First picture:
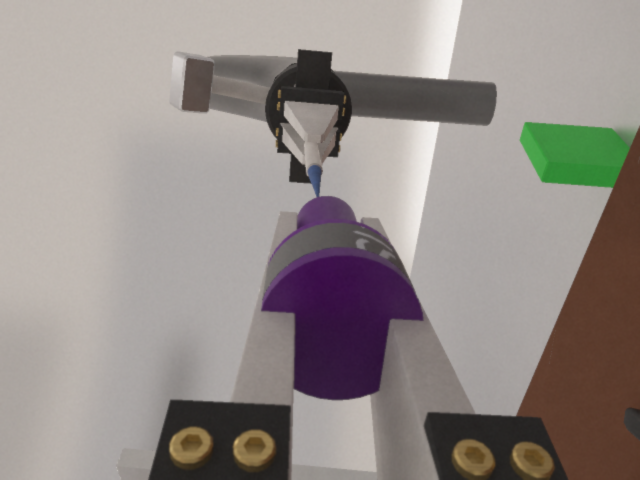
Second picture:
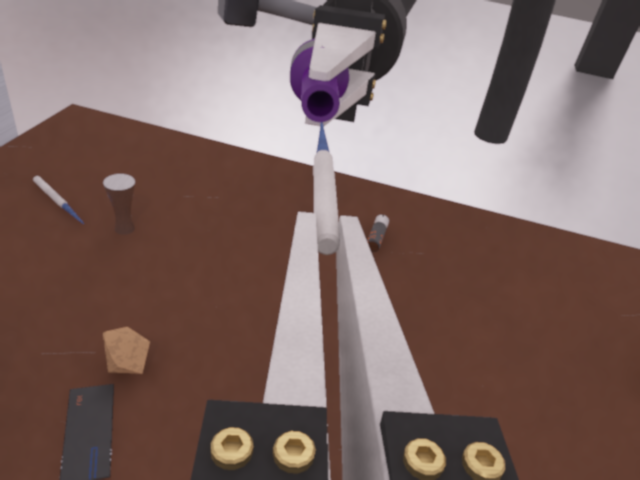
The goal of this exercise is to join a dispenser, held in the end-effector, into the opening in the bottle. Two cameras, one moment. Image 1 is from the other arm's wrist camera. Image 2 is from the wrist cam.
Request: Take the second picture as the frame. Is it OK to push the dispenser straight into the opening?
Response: Yes. It's lined up and straight, so push it straight in.
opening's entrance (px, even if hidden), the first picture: (326, 224)
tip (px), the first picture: (317, 196)
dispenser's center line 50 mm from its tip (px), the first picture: (313, 164)
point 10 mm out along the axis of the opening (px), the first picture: (324, 214)
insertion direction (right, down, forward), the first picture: [0.04, 0.36, -0.93]
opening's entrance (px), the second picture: (320, 103)
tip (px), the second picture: (321, 123)
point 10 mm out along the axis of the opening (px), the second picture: (320, 110)
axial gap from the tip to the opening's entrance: 31.2 mm
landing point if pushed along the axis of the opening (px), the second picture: (320, 100)
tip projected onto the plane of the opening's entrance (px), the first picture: (321, 224)
